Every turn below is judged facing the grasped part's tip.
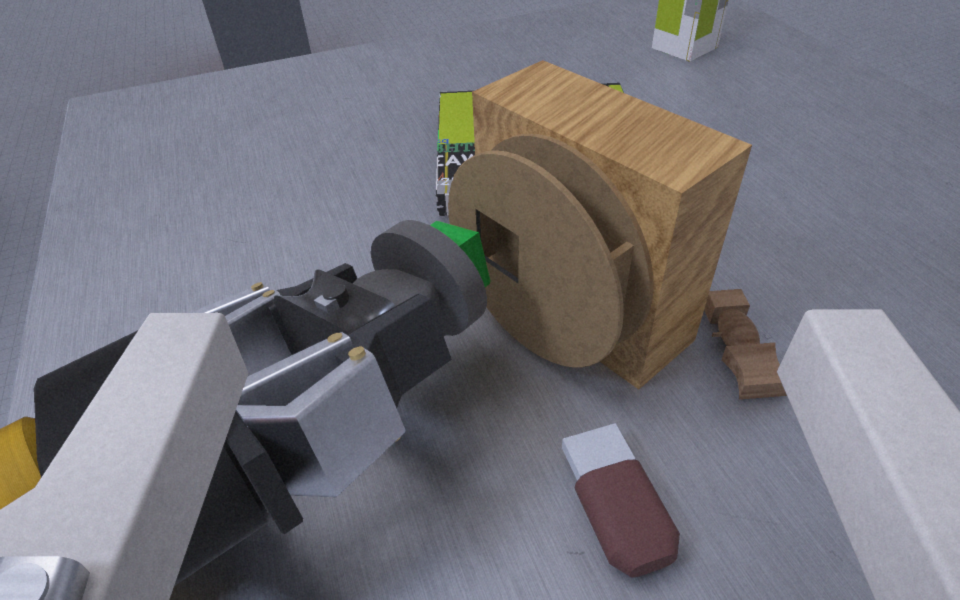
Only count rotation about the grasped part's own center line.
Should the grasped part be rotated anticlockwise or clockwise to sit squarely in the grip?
Clockwise
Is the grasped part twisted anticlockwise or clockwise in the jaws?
Anticlockwise
